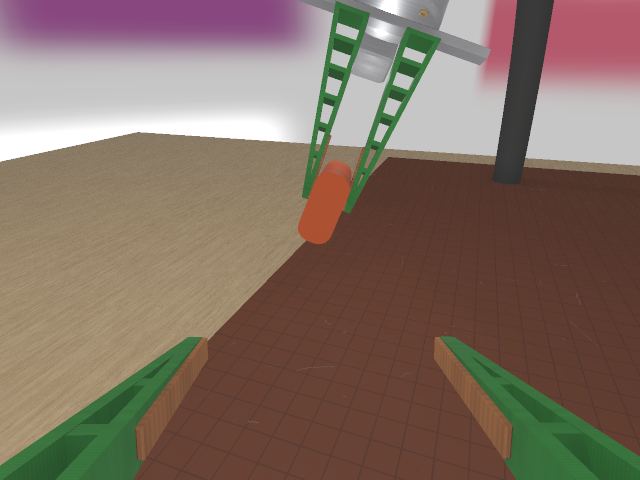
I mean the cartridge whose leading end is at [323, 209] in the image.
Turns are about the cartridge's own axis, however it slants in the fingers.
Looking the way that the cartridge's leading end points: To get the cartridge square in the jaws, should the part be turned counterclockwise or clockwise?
Clockwise
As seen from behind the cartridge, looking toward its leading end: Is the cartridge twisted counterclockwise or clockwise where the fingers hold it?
Counterclockwise
